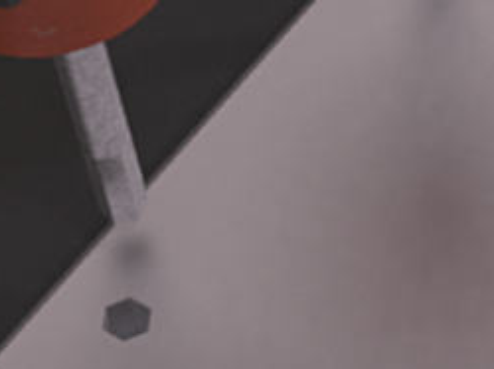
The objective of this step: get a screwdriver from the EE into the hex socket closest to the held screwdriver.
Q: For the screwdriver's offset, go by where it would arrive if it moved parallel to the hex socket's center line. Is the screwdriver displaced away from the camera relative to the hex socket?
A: Yes
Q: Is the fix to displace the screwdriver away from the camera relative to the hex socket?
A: No
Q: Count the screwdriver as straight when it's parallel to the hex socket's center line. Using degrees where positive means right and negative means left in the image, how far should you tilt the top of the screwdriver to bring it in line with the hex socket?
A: 3°
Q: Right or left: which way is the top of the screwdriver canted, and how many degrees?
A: Left, 3 degrees
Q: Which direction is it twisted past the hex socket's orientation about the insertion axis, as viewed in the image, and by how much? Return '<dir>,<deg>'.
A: clockwise,14
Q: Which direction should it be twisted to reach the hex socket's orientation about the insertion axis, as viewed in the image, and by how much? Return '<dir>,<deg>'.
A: counterclockwise,14
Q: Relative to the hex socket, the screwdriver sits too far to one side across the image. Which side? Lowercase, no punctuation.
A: right
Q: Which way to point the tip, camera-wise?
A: Toward the camera.
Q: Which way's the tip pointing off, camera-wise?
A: Away from the camera.
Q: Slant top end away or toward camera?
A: away
